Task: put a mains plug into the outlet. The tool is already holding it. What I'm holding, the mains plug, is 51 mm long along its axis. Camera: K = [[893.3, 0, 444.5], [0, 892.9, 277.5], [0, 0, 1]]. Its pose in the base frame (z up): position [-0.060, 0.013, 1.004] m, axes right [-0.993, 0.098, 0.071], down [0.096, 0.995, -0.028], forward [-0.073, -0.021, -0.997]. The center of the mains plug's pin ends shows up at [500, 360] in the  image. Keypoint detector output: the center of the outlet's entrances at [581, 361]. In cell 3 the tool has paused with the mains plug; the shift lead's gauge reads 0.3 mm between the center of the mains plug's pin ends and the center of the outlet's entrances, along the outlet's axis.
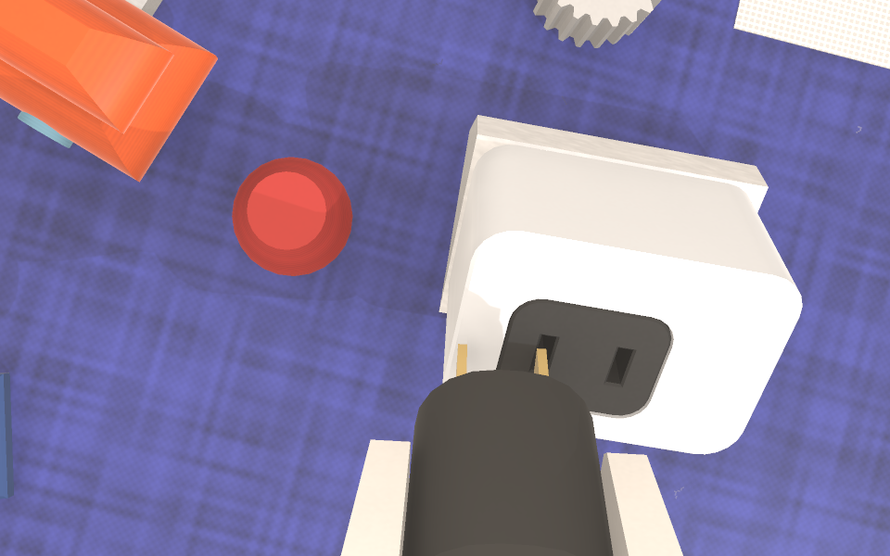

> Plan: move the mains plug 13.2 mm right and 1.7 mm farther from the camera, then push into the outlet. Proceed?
Not yet. Roll the mains plug 8° clockwise, as seen from its rear end. Then make that move, and guide it straight in.

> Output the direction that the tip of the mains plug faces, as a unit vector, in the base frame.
[-0.15, -0.55, -0.82]

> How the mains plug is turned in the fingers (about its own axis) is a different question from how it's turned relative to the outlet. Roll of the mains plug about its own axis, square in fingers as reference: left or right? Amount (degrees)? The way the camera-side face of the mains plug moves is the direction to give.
0°

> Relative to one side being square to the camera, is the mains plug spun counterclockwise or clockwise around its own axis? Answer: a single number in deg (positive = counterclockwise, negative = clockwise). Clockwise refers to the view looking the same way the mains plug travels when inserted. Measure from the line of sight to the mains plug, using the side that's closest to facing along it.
-6

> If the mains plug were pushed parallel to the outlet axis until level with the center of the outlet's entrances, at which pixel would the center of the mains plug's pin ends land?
[500, 359]
